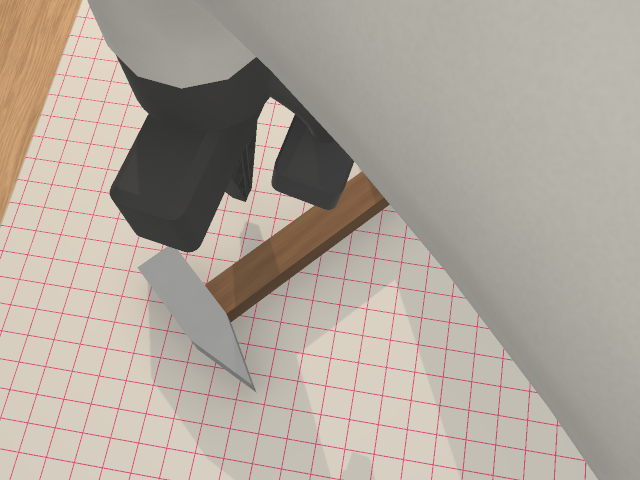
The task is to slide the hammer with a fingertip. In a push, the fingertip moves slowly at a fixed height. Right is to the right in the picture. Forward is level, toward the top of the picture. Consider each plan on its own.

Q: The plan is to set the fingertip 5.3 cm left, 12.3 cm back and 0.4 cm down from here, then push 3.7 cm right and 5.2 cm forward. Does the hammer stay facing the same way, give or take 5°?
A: Yes.

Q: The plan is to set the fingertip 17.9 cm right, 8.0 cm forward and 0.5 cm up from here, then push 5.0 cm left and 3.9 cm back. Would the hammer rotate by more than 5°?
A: No

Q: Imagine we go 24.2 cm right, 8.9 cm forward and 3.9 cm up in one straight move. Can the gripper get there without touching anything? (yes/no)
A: yes

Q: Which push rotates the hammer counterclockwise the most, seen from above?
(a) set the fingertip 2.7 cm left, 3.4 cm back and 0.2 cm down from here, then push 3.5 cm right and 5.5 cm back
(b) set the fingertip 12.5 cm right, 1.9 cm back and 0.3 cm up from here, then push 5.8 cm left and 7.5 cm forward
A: (b)

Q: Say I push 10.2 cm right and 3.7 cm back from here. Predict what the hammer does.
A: It slides, and turns clockwise by about 25° (seen from above).

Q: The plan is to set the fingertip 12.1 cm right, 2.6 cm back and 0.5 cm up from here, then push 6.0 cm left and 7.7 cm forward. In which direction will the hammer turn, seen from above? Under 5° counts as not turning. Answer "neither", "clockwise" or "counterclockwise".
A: counterclockwise

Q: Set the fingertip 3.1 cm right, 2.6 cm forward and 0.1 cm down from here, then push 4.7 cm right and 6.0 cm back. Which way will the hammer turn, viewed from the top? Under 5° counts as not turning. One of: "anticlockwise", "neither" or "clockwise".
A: clockwise

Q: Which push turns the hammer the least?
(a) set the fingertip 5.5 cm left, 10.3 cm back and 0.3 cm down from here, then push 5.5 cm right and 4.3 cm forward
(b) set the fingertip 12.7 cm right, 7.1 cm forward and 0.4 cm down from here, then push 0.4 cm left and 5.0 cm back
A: (a)

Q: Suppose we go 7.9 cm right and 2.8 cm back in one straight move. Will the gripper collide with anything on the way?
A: Yes
